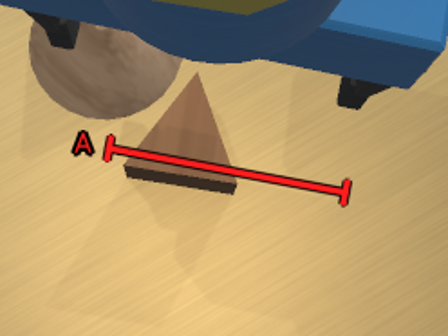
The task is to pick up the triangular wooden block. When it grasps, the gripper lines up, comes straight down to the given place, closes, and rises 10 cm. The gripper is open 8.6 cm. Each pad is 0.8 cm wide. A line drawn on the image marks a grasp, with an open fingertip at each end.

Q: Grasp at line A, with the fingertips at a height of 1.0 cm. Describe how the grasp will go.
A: It's held firmly, and lifts cleanly.
